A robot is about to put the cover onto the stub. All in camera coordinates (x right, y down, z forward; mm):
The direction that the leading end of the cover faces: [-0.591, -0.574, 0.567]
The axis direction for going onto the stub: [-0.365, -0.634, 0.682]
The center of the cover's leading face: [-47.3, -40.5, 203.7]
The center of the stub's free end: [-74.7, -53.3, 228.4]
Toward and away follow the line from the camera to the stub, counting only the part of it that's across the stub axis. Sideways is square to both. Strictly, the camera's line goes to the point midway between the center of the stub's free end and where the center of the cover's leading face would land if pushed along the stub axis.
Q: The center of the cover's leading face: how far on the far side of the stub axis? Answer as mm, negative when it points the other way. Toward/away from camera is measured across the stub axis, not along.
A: -5.7
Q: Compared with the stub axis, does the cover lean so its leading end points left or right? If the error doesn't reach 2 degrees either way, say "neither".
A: left
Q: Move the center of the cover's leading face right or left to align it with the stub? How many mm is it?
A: left, 16.4 mm
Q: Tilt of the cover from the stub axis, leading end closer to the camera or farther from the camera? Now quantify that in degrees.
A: closer, 4 degrees
